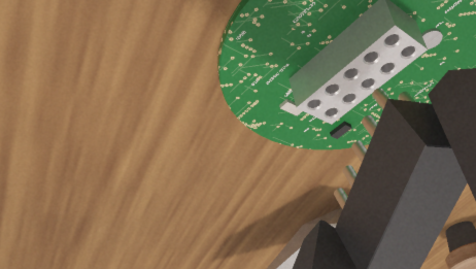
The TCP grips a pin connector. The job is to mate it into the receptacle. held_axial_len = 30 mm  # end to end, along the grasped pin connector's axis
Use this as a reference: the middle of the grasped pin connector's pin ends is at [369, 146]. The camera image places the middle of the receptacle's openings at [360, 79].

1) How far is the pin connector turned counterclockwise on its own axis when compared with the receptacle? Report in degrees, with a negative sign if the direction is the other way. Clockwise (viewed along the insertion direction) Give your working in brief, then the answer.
Across its leading end, its midline runs from [349, 196] to [393, 89]
Matched to the receptacle, that would run from [330, 192] to [411, 96]
So it's rolled about 22° counterclockwise
So: 22

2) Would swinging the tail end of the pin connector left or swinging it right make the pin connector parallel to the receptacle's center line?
Left

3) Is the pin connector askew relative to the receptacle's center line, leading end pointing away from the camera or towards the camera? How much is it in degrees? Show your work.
If it were straight, the pin connector would be seen about 58° from end-on
It's seen about 44° from end-on
Its tail end leans 58 - 44 = 14° towards the camera, so its leading end points away from the camera
So: Away, 14°

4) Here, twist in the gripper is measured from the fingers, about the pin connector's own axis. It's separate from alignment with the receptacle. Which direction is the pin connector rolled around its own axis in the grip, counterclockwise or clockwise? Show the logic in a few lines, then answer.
Across its leading end, its midline runs from [349, 196] to [393, 89]
Square in the fingers, that would run from [330, 192] to [411, 96]
So it's rolled about 22° counterclockwise
So: Counterclockwise

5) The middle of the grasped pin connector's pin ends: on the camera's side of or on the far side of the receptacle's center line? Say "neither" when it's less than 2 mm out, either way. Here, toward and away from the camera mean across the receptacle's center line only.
Camera's side

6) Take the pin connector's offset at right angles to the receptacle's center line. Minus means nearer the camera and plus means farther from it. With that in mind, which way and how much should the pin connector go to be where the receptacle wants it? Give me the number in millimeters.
+5.5 mm

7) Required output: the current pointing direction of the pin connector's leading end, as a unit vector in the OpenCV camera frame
[-0.38, -0.65, 0.66]

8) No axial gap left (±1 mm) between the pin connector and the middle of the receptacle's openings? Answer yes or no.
No

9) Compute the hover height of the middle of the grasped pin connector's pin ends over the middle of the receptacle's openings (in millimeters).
27.2 mm

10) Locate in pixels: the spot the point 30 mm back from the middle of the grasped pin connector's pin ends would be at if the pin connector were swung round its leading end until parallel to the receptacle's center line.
[400, 243]

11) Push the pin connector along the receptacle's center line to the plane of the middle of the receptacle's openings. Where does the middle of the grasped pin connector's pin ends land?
[346, 71]

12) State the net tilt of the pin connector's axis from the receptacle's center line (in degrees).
19°
